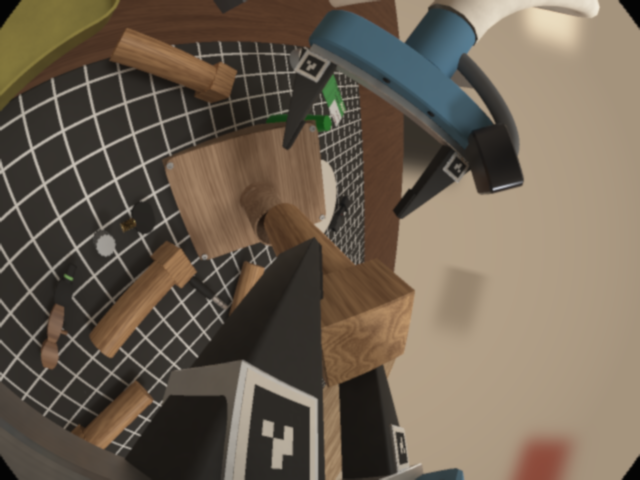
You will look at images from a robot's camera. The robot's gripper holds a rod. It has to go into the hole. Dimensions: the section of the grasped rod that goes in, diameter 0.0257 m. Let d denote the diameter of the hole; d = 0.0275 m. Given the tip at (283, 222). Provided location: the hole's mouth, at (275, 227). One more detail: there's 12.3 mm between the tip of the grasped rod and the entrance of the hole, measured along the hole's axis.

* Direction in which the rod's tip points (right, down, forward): [-0.35, -0.39, 0.85]
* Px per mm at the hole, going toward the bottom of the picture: 1.3
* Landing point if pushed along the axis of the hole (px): (278, 214)
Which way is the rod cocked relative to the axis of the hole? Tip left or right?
Right
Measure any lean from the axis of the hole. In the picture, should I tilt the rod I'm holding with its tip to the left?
Yes
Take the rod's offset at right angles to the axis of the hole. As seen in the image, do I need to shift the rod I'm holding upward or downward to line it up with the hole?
downward
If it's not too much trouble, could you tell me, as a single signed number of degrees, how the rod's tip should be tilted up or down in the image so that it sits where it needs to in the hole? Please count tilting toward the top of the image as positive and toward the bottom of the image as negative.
+7.6°
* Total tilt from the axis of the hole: 8.9 degrees
